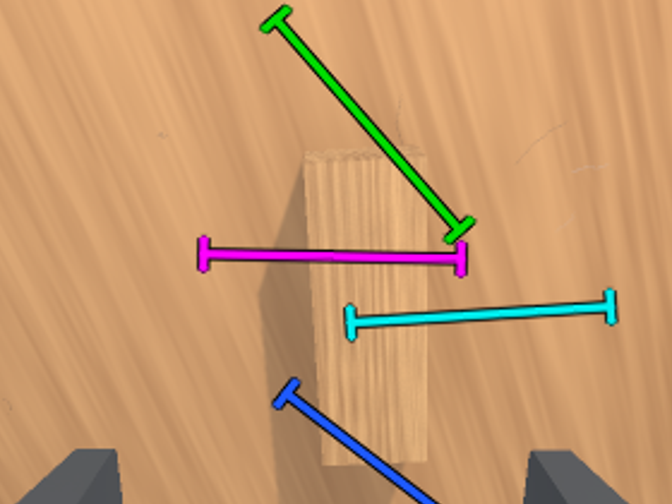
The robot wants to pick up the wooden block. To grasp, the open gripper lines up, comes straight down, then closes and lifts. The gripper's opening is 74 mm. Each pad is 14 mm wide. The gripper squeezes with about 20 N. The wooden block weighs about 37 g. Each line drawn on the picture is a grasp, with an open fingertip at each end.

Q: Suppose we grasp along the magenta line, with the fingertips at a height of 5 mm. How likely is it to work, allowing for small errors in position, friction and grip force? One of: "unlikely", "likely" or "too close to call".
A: likely
